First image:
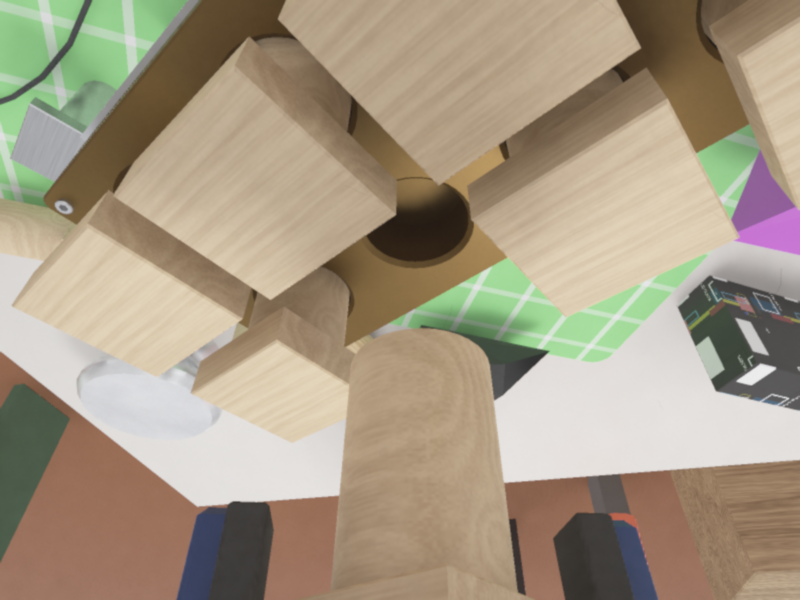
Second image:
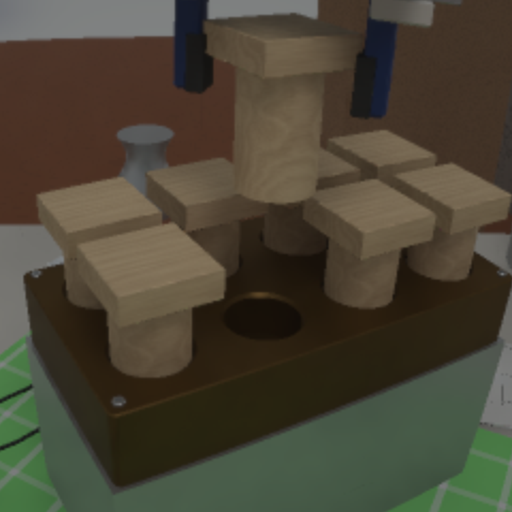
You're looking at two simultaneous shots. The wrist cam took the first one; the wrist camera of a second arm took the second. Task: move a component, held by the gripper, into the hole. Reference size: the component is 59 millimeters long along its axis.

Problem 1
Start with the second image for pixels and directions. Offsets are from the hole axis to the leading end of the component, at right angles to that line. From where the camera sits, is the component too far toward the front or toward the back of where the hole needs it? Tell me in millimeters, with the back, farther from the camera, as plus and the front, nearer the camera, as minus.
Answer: +3.7 mm
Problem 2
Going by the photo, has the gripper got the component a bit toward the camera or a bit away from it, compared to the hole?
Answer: A bit away from the camera, 3.7 mm.
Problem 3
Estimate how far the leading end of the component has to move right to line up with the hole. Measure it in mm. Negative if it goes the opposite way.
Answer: -0.9
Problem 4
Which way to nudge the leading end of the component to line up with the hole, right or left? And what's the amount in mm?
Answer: Left, 0.9 mm
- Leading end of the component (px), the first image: [419, 372]
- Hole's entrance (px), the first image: [415, 226]
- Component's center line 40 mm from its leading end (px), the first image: [422, 567]
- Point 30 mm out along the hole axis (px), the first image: [416, 301]
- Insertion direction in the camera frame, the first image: [0.02, -0.74, 0.68]
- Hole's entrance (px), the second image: [263, 315]
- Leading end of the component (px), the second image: [274, 185]
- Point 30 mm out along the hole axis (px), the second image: [267, 249]
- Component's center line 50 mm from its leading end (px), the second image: [281, 52]
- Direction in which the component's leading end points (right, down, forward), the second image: [0.01, 0.84, 0.54]
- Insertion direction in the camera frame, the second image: [0.01, 0.84, 0.54]
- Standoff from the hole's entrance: 54.5 mm
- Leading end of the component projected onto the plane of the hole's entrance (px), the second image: [265, 310]
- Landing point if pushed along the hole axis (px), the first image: [417, 216]
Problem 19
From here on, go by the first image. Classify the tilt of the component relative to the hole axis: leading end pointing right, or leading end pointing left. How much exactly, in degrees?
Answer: 0.0°
